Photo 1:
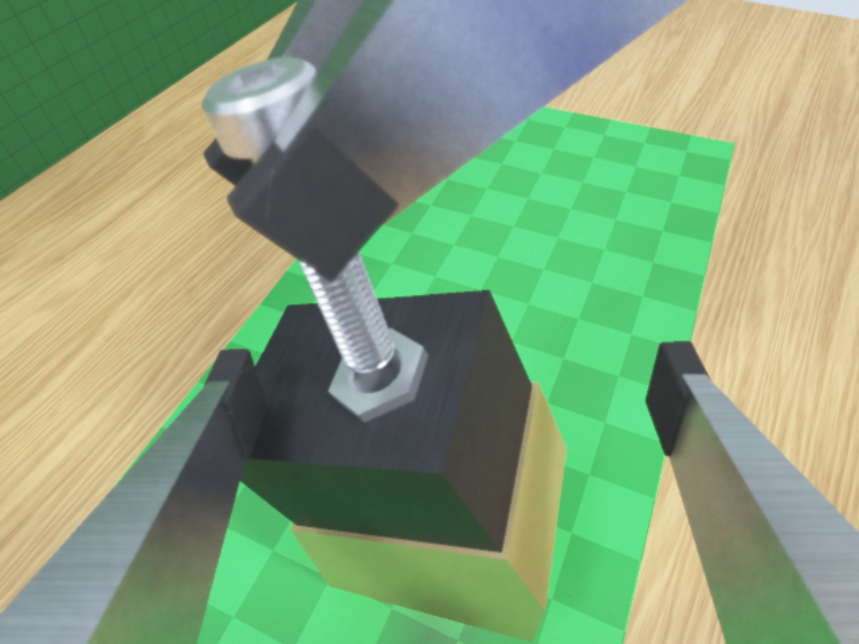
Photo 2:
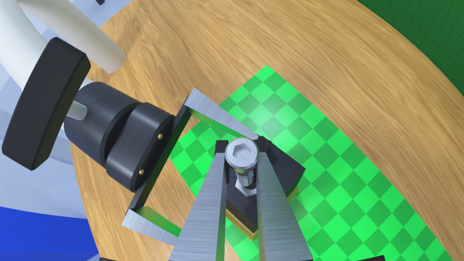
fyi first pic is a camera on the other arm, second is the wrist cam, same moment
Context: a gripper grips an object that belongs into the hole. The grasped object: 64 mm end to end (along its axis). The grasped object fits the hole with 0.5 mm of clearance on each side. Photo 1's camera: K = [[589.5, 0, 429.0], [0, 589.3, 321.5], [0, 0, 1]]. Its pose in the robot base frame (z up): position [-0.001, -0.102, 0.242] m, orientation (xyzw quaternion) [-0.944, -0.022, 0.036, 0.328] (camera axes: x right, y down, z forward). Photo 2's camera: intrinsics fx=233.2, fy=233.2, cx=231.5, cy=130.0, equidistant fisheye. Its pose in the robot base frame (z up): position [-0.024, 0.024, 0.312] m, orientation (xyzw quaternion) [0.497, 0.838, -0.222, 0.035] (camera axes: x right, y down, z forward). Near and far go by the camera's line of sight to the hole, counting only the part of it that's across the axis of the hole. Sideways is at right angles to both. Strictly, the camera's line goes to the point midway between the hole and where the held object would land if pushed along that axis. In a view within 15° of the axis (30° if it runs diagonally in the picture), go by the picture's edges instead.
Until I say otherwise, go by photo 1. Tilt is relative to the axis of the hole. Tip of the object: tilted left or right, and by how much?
Left by 10°
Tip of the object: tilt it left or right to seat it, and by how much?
Right by 10°
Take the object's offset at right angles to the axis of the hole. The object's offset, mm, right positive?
1.0 mm
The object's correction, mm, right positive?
-1.0 mm
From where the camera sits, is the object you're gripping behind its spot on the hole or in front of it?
In front
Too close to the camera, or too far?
Too close.
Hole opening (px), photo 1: [375, 369]
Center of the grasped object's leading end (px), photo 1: [370, 354]
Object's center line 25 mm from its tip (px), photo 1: [335, 271]
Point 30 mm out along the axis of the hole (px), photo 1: [313, 285]
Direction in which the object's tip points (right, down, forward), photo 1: [0.21, 0.71, 0.67]
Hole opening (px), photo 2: [250, 181]
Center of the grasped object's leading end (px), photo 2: [245, 179]
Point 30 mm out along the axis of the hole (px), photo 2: [251, 166]
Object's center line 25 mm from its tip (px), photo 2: [244, 171]
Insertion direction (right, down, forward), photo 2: [0.05, 0.57, 0.82]
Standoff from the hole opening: 8.6 mm
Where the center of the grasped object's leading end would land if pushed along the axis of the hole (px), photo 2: [245, 183]
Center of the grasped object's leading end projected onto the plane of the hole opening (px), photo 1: [385, 376]
